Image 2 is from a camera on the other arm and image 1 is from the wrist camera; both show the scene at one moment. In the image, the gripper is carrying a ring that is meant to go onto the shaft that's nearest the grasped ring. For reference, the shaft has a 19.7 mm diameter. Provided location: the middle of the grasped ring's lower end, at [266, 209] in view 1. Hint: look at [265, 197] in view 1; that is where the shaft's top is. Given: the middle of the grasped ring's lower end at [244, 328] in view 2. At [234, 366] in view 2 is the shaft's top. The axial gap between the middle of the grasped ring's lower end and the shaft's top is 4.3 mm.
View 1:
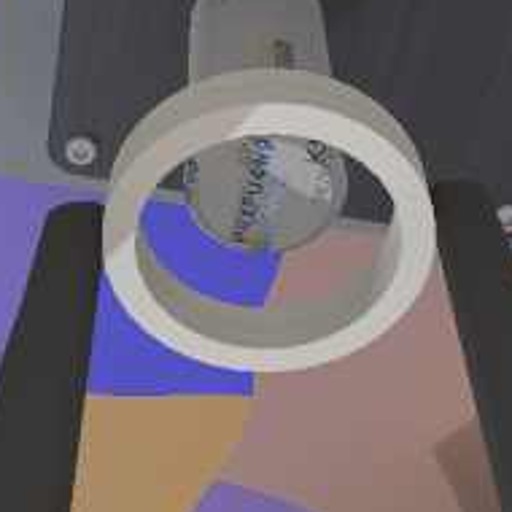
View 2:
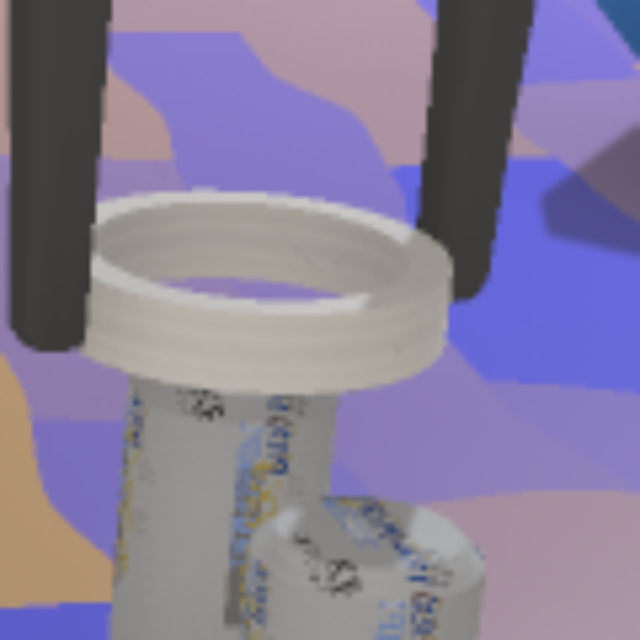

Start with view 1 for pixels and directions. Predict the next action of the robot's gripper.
It's lined up and straight, so slide it straight on.
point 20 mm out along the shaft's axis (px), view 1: [271, 303]
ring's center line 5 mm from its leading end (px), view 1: [268, 234]
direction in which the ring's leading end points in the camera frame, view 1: [-0.01, -0.61, 0.79]
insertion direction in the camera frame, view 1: [-0.01, -0.61, 0.79]
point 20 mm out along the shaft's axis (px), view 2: [251, 162]
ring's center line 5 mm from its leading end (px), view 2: [249, 277]
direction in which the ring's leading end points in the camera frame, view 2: [-0.04, 0.94, 0.34]
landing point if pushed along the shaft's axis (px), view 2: [241, 371]
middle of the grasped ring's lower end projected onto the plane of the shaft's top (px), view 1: [265, 188]
